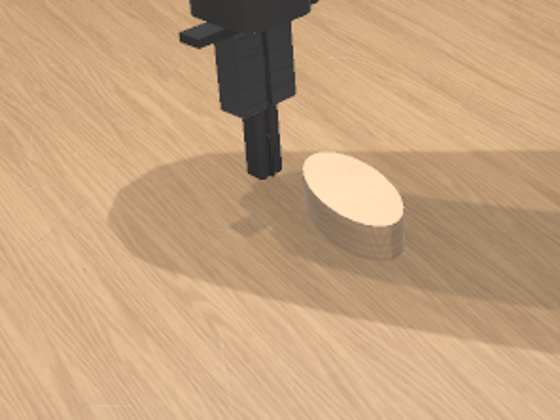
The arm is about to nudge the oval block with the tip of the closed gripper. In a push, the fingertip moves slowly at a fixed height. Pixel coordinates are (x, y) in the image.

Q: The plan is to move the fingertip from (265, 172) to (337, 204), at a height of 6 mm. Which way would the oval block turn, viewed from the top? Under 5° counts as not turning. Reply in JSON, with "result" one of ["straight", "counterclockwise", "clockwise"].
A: {"result": "clockwise"}
